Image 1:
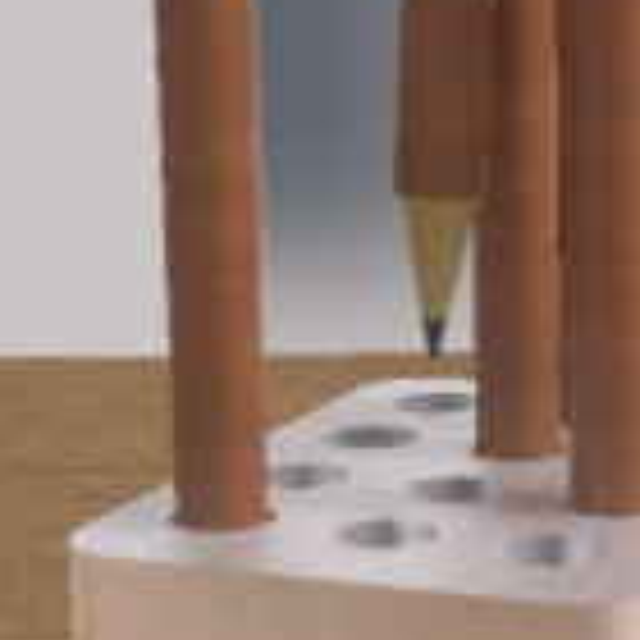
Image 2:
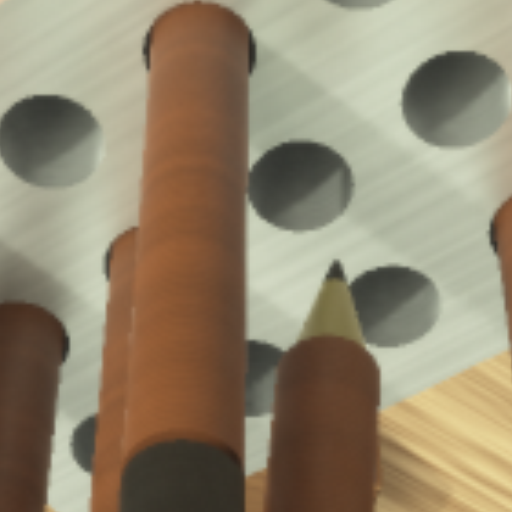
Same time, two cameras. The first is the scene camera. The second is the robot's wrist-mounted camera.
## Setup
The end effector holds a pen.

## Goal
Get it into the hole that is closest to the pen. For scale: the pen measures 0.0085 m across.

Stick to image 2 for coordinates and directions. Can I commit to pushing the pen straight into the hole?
Not yet. Tilt the pen's back end 4° right, pivoting on its leading end. Move the pen 3.0 mm left and 1.2 mm away from the camera. Then slide it straight in.
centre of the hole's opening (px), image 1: (454, 489)
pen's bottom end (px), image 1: (433, 357)
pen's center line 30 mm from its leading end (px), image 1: (444, 33)
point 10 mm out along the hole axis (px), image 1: (452, 386)
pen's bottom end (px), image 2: (336, 264)
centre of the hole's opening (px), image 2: (300, 186)
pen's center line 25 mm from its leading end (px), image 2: (322, 457)
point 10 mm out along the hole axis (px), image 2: (301, 252)
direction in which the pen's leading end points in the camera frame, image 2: [0.08, -0.75, 0.66]
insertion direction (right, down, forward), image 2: [0.01, -0.75, 0.66]
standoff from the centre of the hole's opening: 13.4 mm
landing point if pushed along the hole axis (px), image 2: (333, 174)
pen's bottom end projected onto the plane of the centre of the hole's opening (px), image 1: (436, 497)
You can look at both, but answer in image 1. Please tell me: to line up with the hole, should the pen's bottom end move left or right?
right
